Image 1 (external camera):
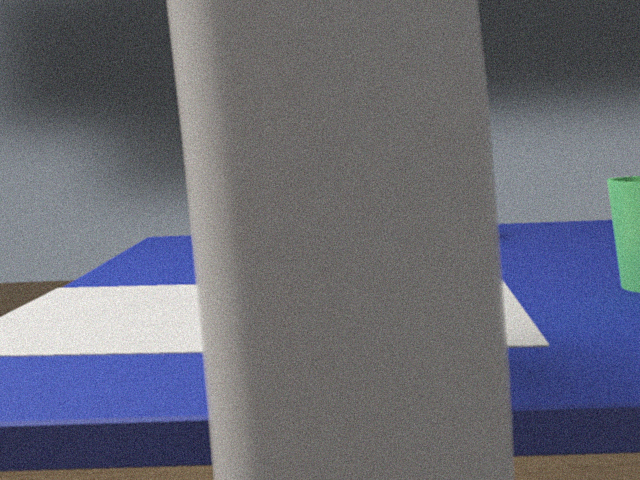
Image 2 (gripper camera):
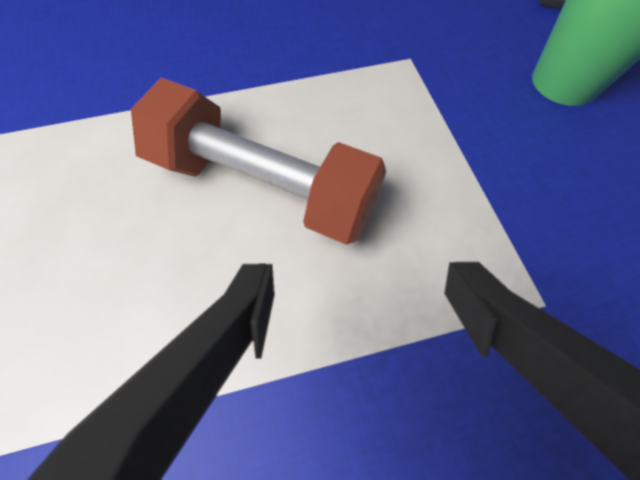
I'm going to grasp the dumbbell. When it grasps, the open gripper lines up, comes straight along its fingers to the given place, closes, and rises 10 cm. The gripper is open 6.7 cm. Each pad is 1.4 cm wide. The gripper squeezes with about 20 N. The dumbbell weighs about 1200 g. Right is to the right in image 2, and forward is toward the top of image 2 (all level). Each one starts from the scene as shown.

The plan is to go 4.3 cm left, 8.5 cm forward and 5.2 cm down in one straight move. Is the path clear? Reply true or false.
false

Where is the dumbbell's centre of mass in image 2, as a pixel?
(258, 161)

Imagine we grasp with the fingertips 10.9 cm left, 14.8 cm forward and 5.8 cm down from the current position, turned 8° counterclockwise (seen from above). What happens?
A finger hits the dumbbell on the way in.
